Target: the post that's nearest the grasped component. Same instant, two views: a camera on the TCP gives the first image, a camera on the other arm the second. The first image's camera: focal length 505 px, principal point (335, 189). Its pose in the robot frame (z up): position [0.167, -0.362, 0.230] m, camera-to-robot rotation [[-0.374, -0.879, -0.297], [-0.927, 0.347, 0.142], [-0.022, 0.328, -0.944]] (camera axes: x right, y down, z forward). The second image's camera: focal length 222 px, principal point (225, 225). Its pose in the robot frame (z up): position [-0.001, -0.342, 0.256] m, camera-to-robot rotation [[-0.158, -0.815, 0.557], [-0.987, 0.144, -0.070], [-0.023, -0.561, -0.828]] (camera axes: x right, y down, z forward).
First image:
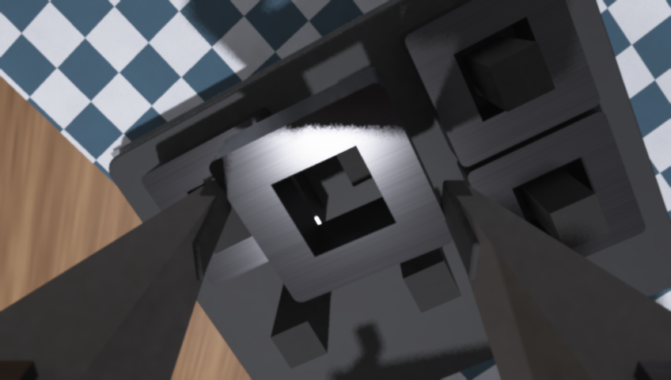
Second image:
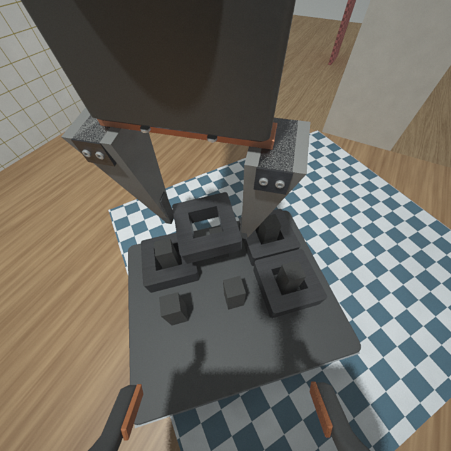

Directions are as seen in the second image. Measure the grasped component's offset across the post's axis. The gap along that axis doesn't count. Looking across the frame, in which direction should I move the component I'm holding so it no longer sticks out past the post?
To the right.
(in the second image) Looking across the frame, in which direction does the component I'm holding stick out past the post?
To the left.
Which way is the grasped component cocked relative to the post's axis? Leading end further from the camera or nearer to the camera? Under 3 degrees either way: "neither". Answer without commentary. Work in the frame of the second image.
Further
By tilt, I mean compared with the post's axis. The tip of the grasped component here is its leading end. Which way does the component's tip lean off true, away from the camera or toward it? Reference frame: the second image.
Away
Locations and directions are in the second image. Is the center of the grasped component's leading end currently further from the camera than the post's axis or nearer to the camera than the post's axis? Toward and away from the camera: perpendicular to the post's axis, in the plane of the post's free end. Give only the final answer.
Nearer
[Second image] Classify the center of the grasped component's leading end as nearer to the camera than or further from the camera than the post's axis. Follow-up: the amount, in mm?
0.9 mm nearer
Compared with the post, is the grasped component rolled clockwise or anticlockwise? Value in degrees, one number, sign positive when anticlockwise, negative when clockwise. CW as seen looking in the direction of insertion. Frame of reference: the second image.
-1
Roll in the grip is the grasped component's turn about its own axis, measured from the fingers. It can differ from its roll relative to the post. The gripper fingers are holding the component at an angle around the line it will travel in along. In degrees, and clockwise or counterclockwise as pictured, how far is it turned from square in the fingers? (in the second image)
27 degrees, counterclockwise
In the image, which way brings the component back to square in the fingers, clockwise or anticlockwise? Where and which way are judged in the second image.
clockwise
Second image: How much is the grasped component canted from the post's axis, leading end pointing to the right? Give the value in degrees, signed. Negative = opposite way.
+2
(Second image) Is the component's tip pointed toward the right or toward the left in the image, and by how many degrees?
Toward the right, 2°
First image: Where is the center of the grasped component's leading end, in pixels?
(335, 175)
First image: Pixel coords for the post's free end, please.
(363, 156)
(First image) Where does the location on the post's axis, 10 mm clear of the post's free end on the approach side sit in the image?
(364, 164)
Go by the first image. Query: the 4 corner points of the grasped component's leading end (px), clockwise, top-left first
(221, 140), (376, 63), (444, 209), (302, 268)
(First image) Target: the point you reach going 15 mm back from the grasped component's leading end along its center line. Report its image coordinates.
(334, 195)
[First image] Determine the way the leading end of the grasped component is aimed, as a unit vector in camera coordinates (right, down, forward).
[0.02, -0.43, 0.90]
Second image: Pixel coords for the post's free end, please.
(218, 233)
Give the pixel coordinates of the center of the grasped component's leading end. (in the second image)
(208, 231)
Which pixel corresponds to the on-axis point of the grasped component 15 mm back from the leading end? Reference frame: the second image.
(206, 224)
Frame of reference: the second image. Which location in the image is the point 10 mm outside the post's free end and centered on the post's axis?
(218, 228)
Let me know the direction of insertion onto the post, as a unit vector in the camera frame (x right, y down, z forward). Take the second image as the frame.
[0.02, 0.56, 0.83]
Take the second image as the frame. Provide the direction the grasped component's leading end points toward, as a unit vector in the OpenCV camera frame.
[0.05, 0.47, 0.88]
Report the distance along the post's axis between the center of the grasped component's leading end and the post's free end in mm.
7.8 mm
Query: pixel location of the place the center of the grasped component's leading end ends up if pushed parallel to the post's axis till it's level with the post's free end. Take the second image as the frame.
(208, 235)
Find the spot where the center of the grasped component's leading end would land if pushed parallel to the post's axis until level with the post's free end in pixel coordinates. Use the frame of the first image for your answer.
(336, 168)
